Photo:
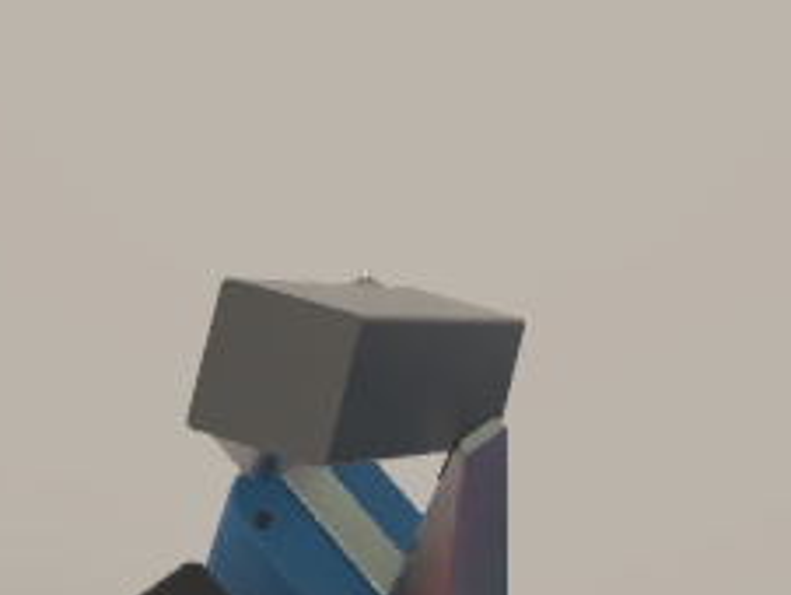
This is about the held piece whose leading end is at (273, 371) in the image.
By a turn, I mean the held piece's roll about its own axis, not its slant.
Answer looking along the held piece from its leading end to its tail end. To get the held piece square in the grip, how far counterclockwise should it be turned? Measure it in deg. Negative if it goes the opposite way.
-31
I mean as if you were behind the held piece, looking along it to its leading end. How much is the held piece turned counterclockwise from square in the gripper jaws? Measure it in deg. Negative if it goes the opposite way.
-31
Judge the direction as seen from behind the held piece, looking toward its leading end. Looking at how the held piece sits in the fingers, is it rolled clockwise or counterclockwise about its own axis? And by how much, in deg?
clockwise, 31 degrees
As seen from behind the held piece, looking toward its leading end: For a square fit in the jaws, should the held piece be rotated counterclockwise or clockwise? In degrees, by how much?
counterclockwise, 31 degrees
